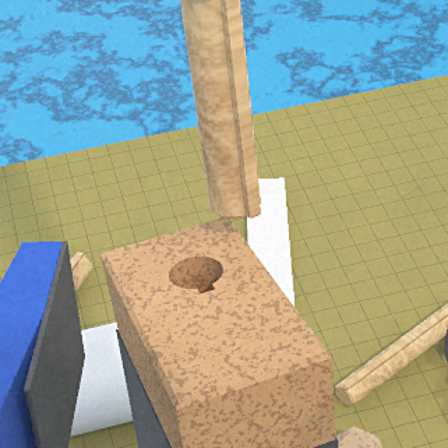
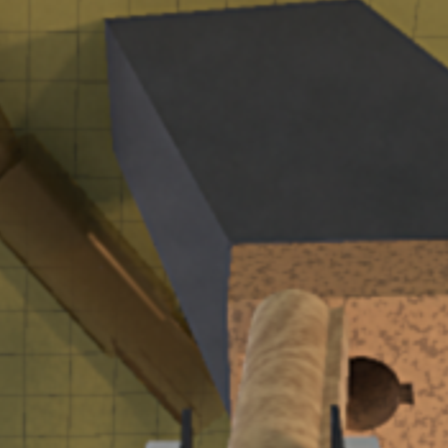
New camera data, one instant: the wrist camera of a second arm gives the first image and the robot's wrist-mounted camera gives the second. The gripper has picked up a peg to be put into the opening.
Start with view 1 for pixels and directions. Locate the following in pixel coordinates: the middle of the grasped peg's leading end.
[235, 207]
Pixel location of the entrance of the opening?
[195, 272]
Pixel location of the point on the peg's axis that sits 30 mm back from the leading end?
[214, 37]
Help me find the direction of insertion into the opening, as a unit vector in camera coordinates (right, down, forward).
[0.12, 0.76, 0.64]
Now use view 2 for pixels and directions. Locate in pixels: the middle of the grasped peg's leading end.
[293, 326]
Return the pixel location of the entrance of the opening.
[359, 394]
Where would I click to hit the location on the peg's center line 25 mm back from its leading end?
[280, 428]
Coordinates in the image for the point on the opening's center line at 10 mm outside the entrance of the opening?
[363, 433]
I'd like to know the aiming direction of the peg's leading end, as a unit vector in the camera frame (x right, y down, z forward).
[0.11, -0.45, 0.89]
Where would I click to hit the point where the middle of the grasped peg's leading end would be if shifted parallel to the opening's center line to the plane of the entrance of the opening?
[293, 306]
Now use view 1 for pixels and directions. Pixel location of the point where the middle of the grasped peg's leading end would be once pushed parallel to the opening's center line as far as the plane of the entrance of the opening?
[238, 233]
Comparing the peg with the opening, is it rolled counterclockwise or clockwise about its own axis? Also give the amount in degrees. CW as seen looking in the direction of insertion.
counterclockwise, 15°
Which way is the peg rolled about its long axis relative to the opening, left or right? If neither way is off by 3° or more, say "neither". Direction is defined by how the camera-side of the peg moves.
right
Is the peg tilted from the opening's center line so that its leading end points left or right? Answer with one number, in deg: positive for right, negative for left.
1
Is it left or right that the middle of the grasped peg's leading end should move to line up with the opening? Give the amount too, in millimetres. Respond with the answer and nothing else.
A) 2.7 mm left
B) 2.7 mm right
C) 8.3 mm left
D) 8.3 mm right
C
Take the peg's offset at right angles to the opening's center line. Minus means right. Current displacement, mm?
-8.3 mm
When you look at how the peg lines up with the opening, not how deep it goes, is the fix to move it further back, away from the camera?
No
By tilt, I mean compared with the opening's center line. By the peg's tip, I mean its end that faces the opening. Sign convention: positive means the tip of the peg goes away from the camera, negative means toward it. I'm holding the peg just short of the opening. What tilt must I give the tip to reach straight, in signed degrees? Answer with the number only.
3
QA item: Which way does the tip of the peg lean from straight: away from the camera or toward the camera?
The tip leans 3° toward the camera.
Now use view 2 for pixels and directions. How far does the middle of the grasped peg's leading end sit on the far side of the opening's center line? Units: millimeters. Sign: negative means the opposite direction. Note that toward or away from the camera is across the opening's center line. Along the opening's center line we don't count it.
-10.9
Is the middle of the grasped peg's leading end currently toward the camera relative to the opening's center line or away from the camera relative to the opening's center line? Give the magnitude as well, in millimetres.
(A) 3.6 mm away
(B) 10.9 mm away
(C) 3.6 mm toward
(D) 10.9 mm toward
D
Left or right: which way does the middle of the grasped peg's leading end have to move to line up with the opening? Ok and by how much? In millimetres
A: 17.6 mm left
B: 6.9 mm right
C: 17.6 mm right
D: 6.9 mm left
B
